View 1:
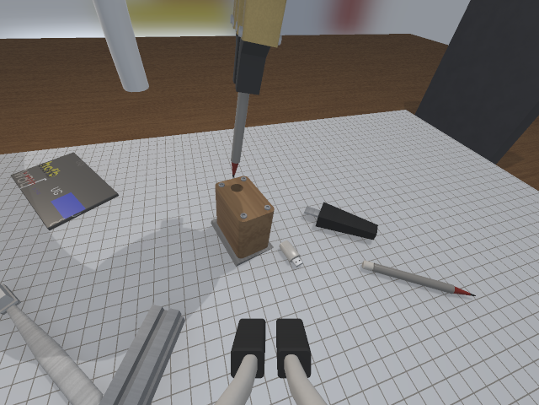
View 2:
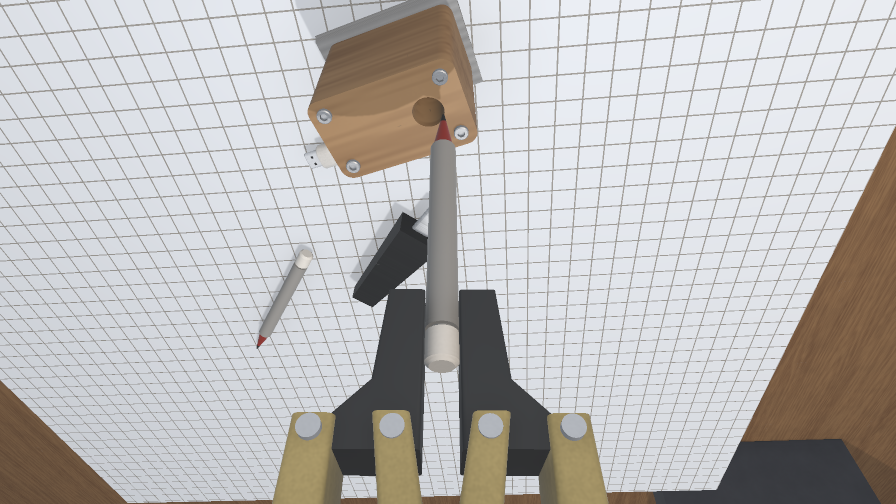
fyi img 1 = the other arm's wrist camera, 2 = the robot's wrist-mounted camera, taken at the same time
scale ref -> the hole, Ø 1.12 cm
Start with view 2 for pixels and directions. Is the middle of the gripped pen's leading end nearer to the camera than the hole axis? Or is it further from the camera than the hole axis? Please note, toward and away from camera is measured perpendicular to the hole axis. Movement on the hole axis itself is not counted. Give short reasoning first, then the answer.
View 2: leading end at (443, 115), hole at (428, 112)
View 1: leading end at (233, 178), hole at (236, 187)
Let g be the gap along the axis, d the offset away from view 2's camera, and s the offset to the right in view 2
s ≈ 5.0 mm
In view 2 it looks 0.7 mm out along the axis: 0.49 g + 0.87 d - 0.02 s = 0.7
In view 1 it looks 8.3 mm out along the axis: 0.78 g + 0.06 d + 0.63 s = 8.3
Solving: g = 6.8 mm, d = -2.9 mm
Answer: nearer
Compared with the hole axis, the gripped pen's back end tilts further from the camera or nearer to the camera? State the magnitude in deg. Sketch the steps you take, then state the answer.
Leading end at (443, 115)
50 mm back along its center line: (442, 224)
If it were straight, that would be at (443, 212)
The difference has a component of 12.9 px further from the camera
At about 2.87 px/mm, that's 12.9 / 2.87 = 4.5 mm
Its back end leans asin(4.5 / 50) = 5° that way, so its leading end points nearer to the camera
Answer: further, 5°
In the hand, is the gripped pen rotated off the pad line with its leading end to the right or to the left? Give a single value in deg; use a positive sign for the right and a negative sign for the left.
0
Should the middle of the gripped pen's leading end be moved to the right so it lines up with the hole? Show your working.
Leading end at (443, 115), hole at (428, 112)
Gap along the axis ≈ 6.9 mm
Pushed straight in, it lands at (443, 104)
Its miss has a component of 14.7 px to the right
Scale that way ≈ 2.92 px/mm
Offset = 14.7 / 2.92 = 5.0 mm
Answer: no
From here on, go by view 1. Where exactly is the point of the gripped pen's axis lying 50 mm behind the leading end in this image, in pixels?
(239, 124)
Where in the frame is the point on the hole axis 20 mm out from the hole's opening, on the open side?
(237, 169)
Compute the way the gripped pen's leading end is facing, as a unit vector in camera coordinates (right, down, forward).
[-0.20, 0.73, 0.65]
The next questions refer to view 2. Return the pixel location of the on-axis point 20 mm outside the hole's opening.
(427, 144)
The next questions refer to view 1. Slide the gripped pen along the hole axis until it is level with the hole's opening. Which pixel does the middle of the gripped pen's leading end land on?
(233, 184)
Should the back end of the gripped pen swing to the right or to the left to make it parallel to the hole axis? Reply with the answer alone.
left
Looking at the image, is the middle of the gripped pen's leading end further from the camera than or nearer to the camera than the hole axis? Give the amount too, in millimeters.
further, 4.8 mm
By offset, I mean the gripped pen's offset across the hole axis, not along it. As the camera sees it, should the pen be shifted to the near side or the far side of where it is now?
the near side
